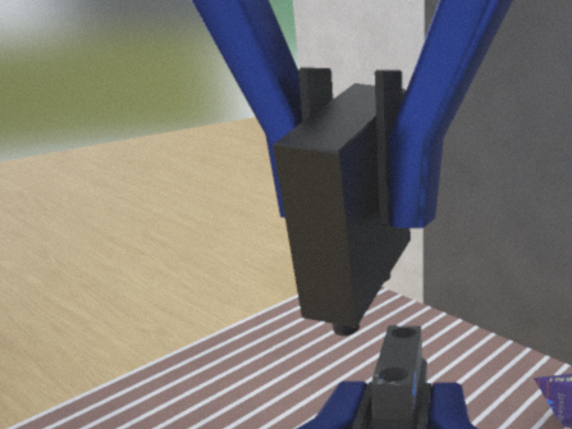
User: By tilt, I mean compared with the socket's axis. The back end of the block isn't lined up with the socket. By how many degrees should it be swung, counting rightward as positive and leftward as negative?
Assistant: +2°
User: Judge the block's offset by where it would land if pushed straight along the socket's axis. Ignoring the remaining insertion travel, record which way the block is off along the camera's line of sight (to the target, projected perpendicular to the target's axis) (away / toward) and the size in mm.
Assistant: Away, 12.7 mm
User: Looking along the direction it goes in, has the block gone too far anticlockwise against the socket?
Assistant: No
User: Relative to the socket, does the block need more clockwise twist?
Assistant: No.
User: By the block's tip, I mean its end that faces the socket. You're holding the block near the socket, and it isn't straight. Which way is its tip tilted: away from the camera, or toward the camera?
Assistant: away
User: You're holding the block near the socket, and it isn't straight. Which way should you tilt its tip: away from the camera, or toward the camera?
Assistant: toward
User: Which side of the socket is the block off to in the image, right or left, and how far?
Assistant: Left, 8.7 mm
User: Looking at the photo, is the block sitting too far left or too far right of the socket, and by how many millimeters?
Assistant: Too far left, 8.7 mm
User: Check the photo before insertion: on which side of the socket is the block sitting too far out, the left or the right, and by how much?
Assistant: The left, 8.7 mm
